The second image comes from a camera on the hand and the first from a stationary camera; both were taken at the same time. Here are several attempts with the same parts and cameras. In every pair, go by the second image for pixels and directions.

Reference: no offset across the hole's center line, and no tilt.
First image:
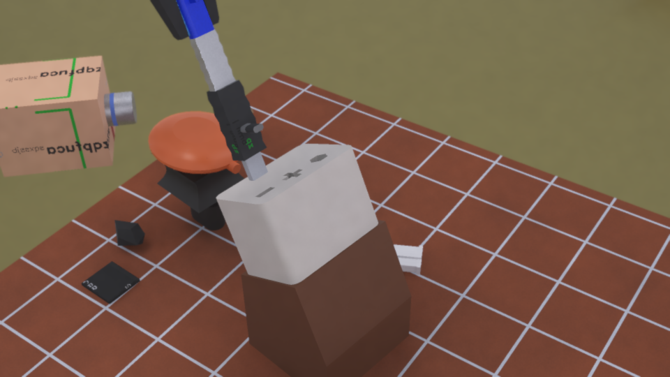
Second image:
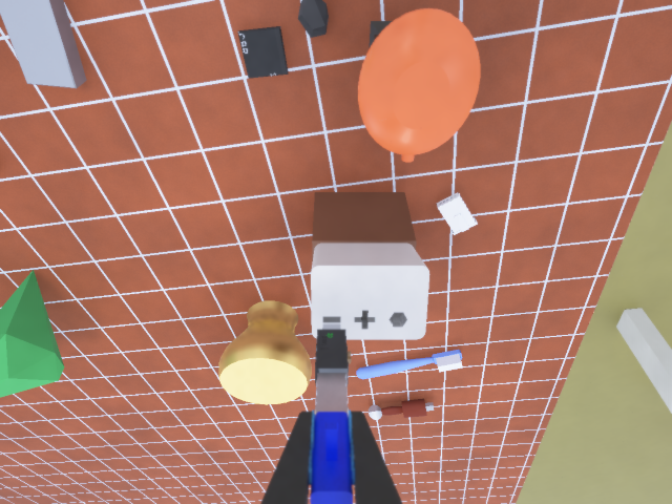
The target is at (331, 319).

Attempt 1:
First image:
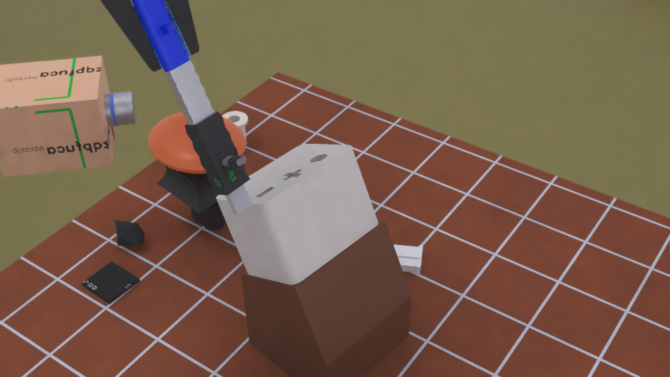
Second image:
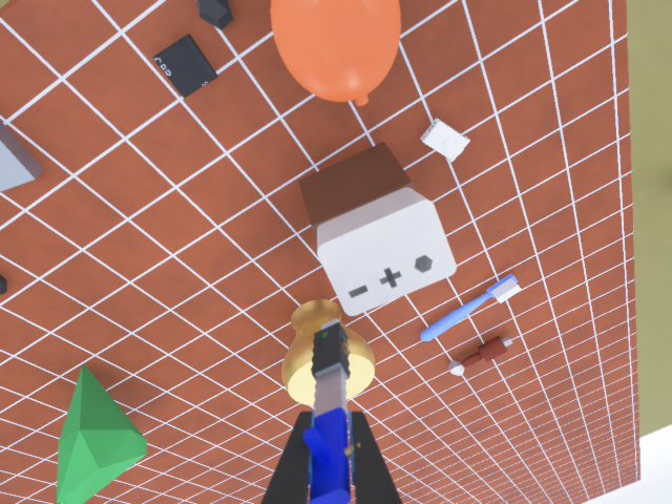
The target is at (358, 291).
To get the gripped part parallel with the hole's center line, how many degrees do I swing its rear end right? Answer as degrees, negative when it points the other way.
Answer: 2
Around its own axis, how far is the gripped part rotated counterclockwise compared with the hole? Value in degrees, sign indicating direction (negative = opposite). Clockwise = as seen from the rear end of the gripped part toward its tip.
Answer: 3
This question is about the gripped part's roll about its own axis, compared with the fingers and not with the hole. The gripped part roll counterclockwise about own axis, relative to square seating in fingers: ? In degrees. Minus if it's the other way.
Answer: 27
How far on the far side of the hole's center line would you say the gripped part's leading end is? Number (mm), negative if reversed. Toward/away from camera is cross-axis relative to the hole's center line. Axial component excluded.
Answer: 13
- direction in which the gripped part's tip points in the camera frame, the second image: [0.00, -0.30, 0.95]
